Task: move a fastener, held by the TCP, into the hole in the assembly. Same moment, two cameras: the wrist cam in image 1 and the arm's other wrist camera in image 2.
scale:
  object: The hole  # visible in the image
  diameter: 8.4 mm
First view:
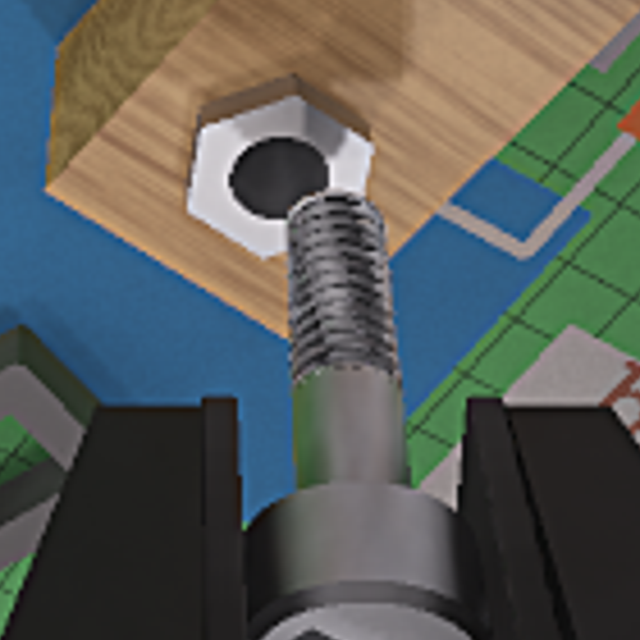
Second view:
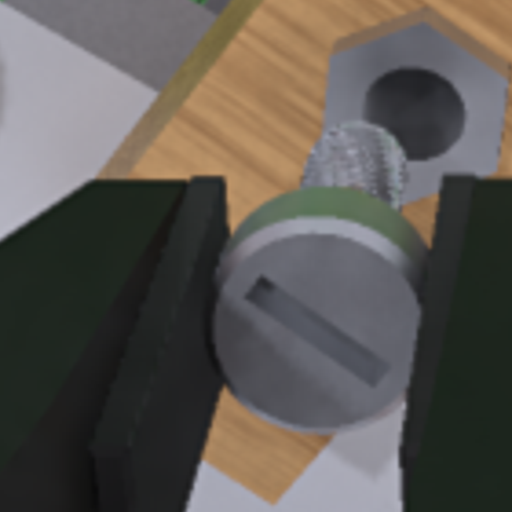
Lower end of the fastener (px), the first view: (334, 222)
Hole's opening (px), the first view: (279, 178)
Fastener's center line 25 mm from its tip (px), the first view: (357, 543)
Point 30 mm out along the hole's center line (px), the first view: (321, 495)
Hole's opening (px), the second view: (413, 114)
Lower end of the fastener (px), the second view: (357, 167)
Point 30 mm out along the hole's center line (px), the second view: (365, 310)
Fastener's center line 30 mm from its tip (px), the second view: (321, 318)
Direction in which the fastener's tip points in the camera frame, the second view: [0.02, -0.25, 0.97]
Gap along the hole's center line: 7 mm
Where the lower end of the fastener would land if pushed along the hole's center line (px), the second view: (368, 128)
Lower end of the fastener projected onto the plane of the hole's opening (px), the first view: (324, 165)

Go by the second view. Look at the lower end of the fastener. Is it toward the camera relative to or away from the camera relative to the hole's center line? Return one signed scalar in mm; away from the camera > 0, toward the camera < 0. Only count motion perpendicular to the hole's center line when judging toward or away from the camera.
2

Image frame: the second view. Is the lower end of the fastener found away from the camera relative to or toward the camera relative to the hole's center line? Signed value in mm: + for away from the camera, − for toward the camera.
2

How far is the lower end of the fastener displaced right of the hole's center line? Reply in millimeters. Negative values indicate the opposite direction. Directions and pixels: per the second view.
-3

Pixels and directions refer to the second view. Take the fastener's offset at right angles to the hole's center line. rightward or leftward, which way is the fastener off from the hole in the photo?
leftward

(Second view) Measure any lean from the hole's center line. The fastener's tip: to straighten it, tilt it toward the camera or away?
Toward, by 9°.

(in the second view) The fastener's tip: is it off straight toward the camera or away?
Away, by 9°.

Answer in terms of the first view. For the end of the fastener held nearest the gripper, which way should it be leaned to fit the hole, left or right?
right
